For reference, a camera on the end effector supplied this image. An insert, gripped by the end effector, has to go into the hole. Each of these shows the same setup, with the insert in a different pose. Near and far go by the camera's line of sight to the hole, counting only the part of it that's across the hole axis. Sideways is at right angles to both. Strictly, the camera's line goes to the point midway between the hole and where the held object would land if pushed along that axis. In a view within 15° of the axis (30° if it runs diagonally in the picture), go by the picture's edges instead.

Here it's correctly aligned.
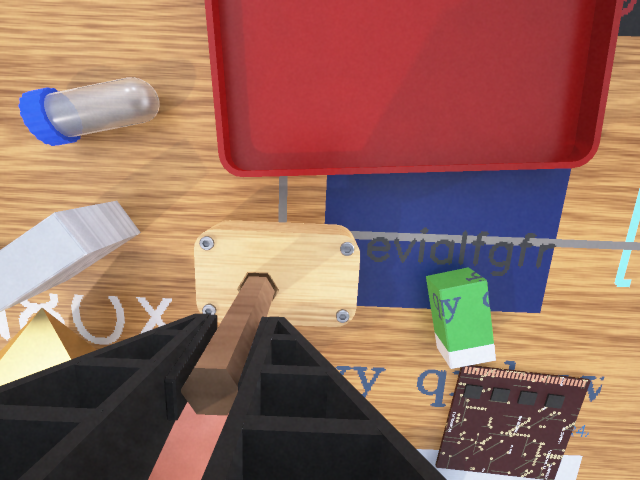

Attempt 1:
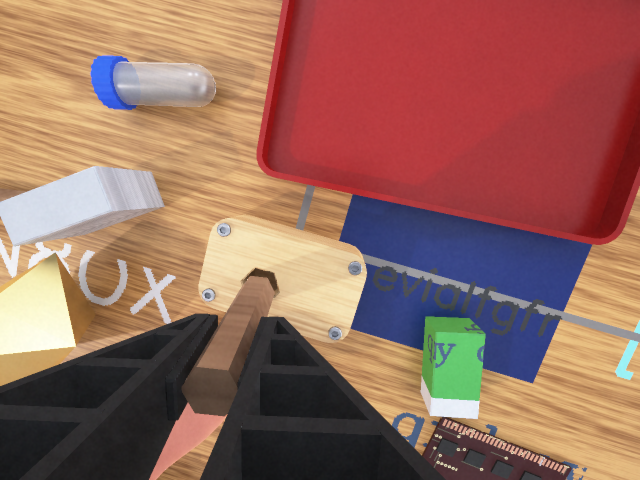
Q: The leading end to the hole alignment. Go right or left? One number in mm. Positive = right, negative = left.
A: 0
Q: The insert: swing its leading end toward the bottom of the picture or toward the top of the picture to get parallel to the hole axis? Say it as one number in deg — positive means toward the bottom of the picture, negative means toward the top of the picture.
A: 5
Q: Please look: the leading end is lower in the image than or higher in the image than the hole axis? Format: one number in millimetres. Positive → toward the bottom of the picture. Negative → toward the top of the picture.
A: 1
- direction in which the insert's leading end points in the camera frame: [0.01, -0.23, 0.97]

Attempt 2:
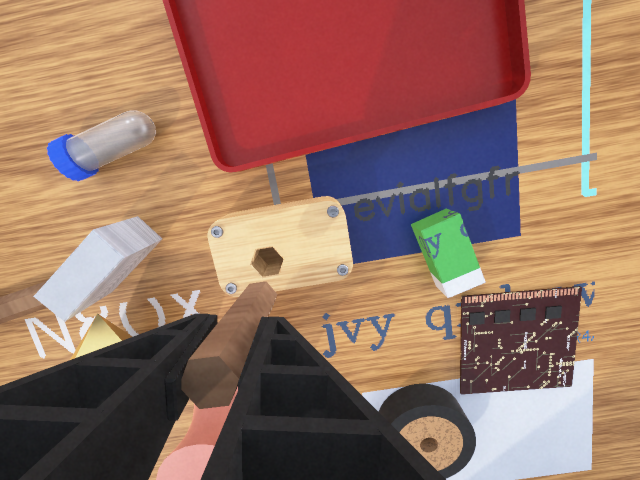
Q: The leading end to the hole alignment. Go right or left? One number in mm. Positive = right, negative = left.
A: -4
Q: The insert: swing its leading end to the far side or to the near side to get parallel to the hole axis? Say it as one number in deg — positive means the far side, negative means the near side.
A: -4
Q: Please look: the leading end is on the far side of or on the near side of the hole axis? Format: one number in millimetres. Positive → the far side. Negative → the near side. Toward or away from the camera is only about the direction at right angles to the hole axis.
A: 5
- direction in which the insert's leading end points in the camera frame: [0.04, -0.15, 0.99]

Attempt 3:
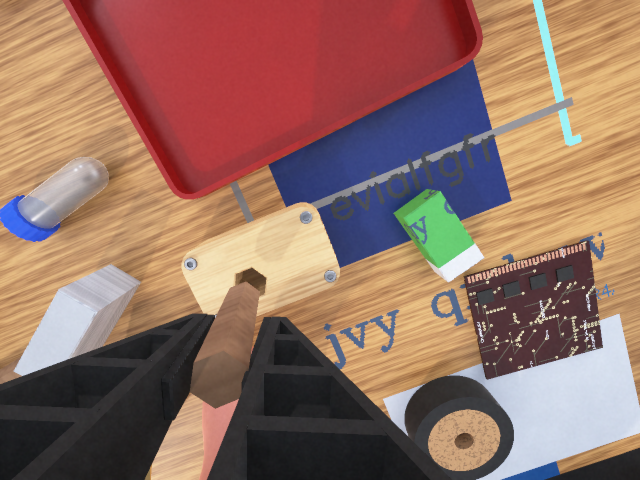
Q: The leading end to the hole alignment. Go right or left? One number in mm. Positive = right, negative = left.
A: 0
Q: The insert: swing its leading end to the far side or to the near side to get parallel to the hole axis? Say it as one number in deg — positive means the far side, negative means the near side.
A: -7
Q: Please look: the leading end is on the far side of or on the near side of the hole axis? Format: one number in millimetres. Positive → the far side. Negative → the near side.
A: 0
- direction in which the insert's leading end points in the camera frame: [-0.12, -0.13, 0.98]

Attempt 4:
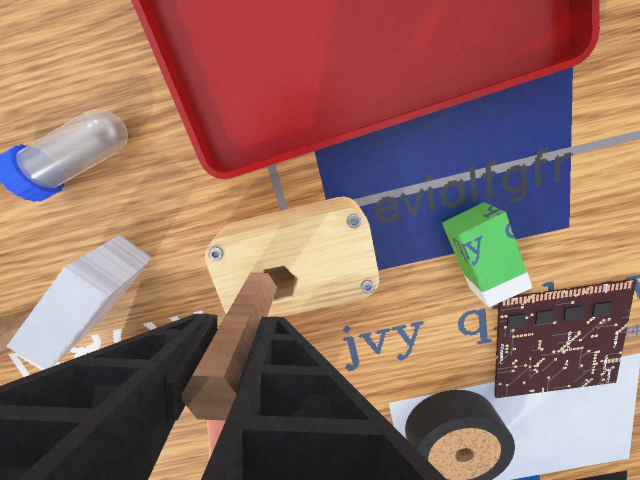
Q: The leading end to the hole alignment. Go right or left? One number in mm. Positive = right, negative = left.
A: 7
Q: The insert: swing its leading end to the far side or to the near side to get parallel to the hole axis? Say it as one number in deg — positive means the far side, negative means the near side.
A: -2
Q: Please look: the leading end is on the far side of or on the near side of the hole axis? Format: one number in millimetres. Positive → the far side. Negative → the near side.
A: 2
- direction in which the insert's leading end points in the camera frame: [0.03, -0.29, 0.96]

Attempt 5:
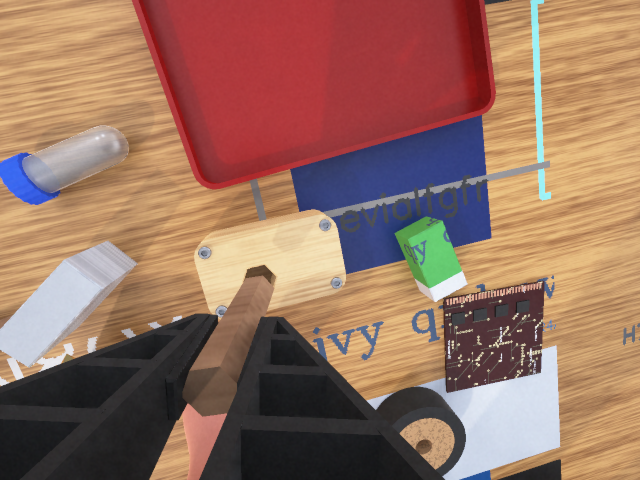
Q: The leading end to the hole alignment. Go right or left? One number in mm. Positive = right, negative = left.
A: 1
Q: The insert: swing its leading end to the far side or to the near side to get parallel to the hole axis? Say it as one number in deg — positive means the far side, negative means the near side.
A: 2
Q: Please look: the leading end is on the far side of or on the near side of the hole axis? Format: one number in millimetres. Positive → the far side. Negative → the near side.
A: -2
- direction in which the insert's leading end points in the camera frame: [0.01, -0.23, 0.97]

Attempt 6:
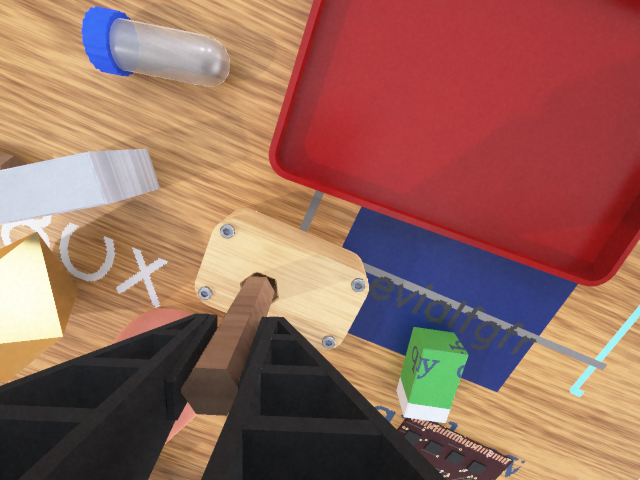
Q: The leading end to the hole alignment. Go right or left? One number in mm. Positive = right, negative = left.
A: 1
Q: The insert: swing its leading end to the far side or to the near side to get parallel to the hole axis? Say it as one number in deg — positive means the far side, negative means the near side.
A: -4
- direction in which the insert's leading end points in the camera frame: [0.01, -0.23, 0.97]

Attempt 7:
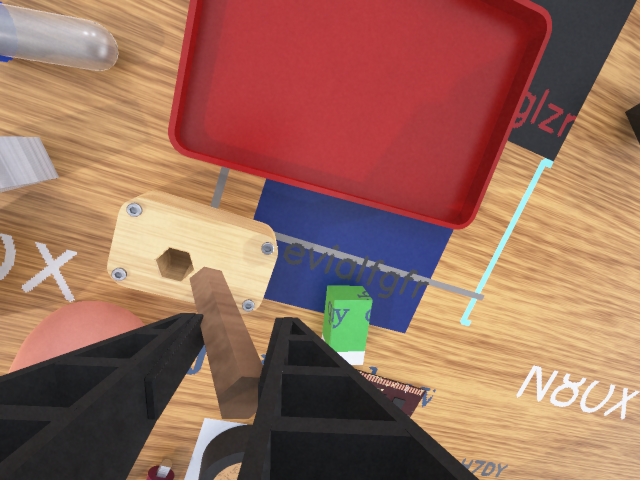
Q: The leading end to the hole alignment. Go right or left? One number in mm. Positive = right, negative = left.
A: -14
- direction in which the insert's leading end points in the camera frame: [-0.42, -0.35, 0.84]
